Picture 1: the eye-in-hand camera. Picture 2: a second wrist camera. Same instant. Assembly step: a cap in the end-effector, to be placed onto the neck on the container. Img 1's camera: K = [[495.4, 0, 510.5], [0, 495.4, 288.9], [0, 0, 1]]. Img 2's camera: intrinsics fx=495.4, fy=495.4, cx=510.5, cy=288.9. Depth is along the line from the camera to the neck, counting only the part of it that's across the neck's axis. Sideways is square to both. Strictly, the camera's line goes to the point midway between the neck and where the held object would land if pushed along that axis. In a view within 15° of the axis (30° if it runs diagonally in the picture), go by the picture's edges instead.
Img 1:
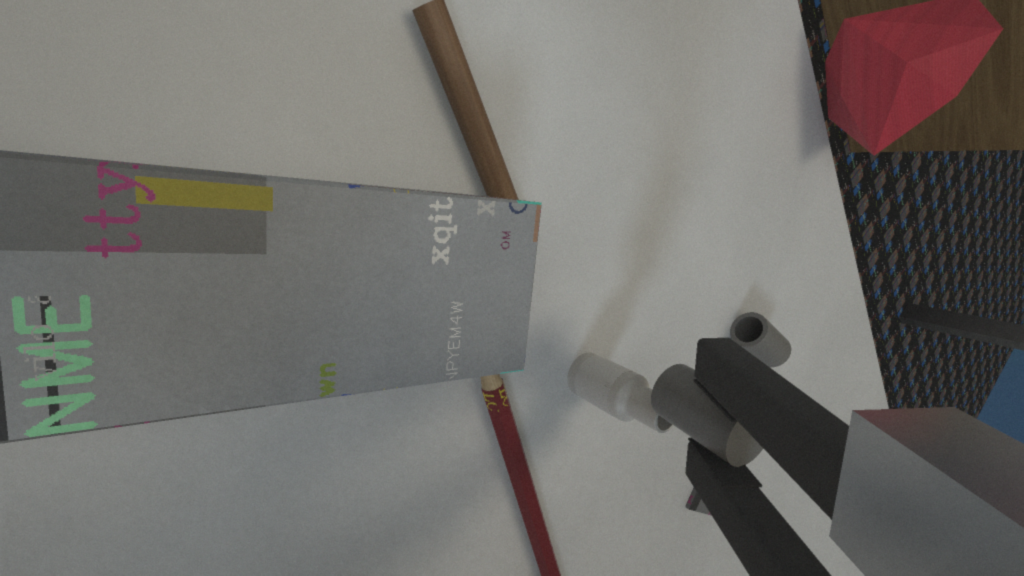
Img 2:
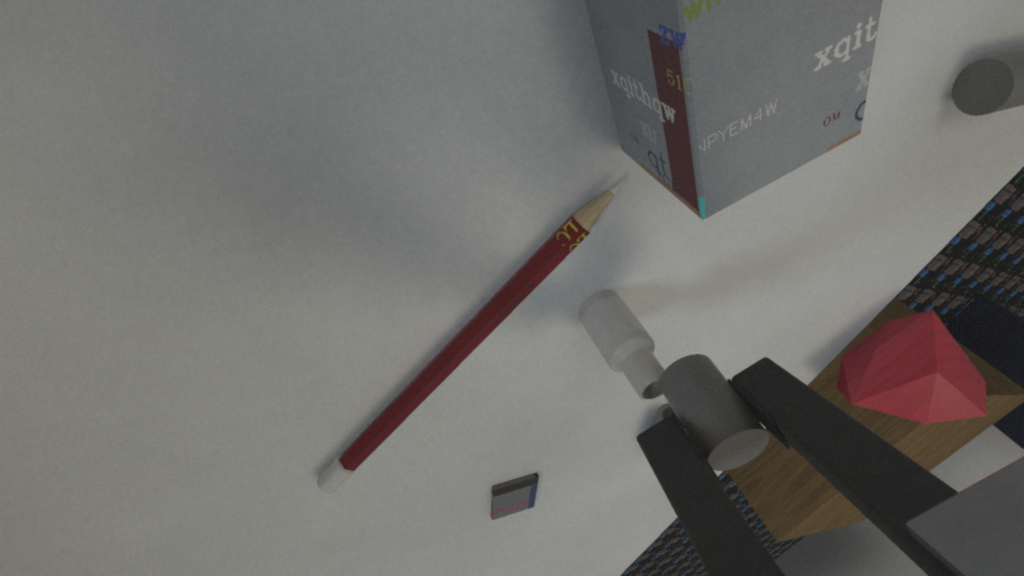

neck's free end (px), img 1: (667, 416)
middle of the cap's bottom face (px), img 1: (671, 389)
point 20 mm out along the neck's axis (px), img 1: (726, 447)
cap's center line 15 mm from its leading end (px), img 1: (712, 414)
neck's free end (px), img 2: (656, 389)
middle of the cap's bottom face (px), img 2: (685, 374)
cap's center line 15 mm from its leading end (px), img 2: (712, 414)
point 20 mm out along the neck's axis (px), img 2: (695, 445)
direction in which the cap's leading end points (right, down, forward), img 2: [-0.23, -0.59, 0.77]
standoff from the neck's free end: 1.1 mm
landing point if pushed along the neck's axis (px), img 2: (683, 371)
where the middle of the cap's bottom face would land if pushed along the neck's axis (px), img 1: (669, 388)

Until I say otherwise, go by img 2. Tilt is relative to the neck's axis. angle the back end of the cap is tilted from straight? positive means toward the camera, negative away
+6°

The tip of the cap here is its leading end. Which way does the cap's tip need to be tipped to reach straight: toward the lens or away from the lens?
Toward the lens, by 6°.

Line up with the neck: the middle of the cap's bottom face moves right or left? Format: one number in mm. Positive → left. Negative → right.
9.5

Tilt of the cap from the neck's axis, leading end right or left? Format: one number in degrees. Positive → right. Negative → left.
3

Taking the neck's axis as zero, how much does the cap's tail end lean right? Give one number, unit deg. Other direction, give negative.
-3

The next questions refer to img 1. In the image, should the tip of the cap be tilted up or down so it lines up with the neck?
down

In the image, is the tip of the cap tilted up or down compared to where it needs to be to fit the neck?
up
